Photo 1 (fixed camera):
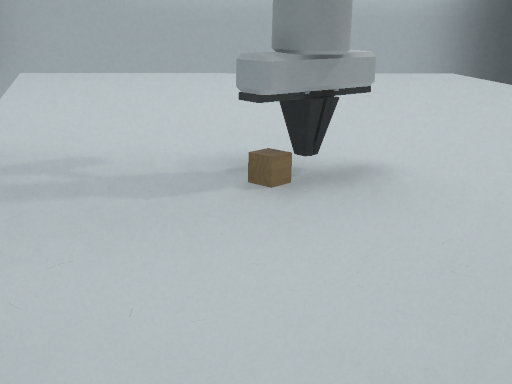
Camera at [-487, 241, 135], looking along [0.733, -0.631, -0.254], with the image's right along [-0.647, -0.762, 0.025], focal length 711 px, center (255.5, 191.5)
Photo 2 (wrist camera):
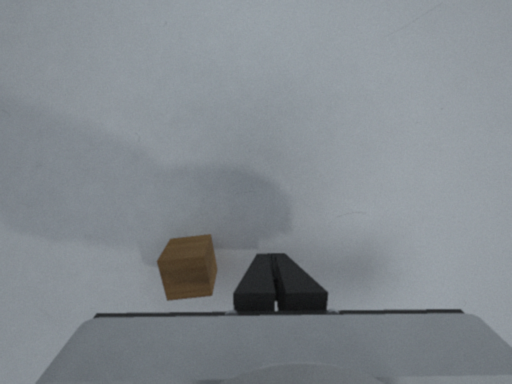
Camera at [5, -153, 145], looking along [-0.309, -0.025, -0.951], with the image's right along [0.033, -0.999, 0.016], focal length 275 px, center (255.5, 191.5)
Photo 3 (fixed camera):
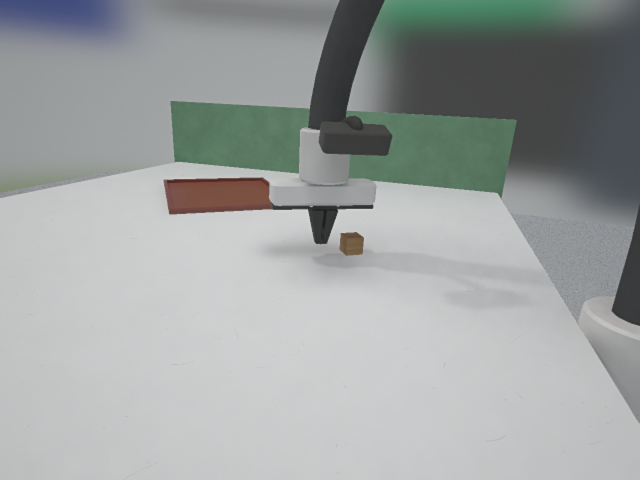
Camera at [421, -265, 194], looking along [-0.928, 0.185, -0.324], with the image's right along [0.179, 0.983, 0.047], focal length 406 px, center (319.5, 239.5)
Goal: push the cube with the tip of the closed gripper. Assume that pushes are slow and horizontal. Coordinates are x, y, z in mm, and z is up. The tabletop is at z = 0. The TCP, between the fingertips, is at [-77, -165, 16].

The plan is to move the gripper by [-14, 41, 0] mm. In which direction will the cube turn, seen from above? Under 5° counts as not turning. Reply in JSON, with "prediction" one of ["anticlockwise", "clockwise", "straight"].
{"prediction": "clockwise"}

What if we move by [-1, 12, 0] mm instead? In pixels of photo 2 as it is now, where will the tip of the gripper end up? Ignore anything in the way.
[248, 263]

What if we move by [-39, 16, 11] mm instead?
[239, 336]

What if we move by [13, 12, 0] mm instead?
[249, 240]

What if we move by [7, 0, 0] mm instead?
[271, 251]
